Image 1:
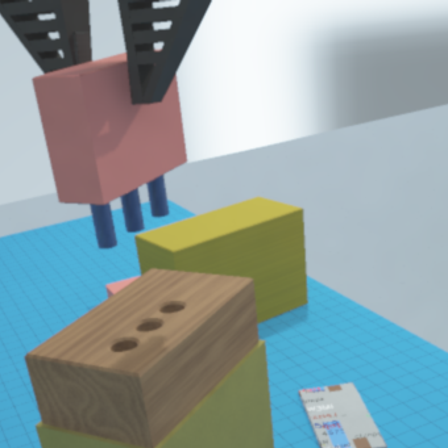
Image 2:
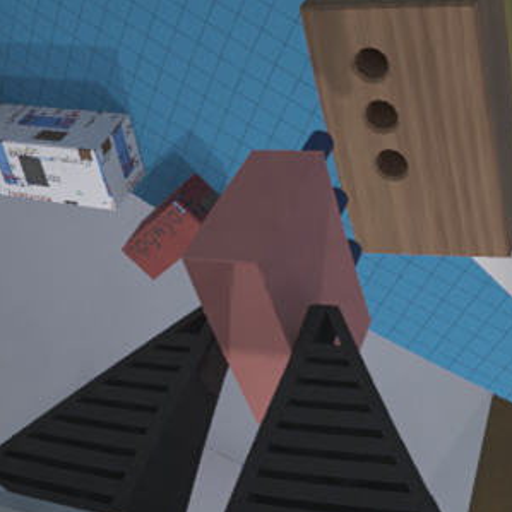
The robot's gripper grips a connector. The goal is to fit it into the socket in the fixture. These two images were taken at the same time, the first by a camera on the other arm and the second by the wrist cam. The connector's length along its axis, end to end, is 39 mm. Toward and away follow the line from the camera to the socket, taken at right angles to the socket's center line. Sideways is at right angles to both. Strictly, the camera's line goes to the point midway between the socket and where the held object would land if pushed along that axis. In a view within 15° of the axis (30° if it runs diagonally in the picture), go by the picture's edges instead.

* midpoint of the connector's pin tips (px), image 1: (135, 229)
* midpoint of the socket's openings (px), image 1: (148, 324)
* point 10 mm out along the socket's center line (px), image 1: (142, 290)
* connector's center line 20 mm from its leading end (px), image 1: (121, 148)
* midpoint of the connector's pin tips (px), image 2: (336, 197)
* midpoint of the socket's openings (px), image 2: (380, 116)
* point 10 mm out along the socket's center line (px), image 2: (365, 143)
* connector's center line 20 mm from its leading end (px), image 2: (298, 270)
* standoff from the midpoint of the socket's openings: 26.5 mm
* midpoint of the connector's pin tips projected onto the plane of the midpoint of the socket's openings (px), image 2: (378, 119)
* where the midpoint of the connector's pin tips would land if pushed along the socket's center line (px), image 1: (151, 323)
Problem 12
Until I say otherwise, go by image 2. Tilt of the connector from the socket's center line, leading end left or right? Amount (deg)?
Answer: 0.0°
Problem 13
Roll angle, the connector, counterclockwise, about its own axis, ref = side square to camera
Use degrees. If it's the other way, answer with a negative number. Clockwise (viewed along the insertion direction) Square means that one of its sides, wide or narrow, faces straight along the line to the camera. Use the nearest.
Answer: 35.4
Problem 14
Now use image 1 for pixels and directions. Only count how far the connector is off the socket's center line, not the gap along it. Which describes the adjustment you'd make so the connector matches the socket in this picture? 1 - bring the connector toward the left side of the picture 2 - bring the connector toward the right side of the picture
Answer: 1
